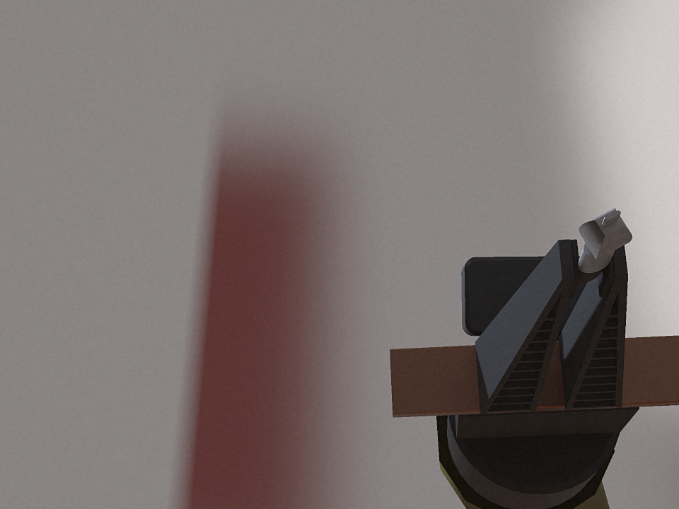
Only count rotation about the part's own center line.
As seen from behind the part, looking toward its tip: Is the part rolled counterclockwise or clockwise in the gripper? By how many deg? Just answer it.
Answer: clockwise, 25 deg

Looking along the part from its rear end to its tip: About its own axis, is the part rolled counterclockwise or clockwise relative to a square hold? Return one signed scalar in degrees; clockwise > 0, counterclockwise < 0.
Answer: 25

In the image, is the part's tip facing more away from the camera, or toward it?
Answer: toward
